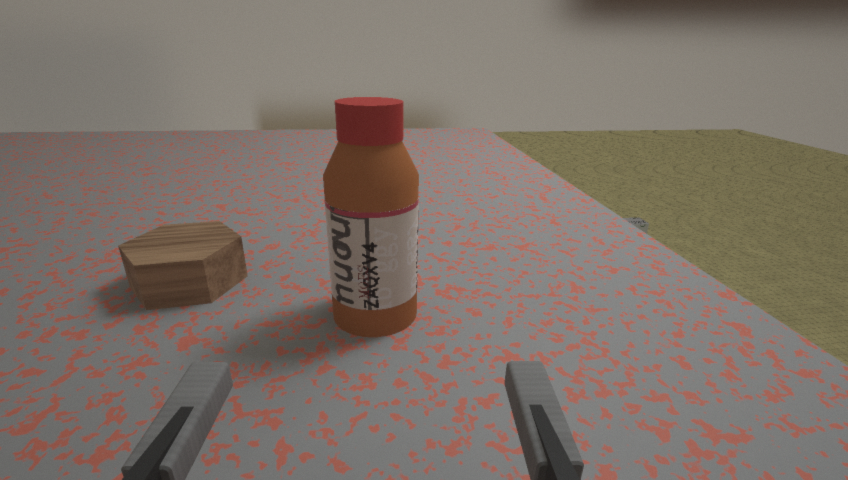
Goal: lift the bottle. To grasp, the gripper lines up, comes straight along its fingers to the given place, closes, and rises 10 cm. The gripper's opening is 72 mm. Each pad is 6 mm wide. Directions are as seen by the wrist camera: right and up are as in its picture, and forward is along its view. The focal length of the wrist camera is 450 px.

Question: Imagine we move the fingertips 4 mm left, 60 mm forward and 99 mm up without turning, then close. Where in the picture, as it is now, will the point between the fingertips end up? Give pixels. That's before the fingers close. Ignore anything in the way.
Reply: (376, 80)

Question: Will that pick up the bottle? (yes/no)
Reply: no

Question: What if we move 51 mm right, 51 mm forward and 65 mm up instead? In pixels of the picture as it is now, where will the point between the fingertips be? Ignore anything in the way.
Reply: (522, 161)

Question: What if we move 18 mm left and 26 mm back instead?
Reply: (267, 410)

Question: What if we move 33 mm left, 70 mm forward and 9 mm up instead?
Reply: (311, 302)

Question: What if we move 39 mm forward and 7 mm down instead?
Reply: (383, 361)

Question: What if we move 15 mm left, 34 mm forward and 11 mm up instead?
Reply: (336, 312)

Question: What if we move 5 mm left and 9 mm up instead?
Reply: (350, 337)

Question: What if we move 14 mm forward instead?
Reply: (375, 359)

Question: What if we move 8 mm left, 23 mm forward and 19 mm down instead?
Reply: (352, 412)
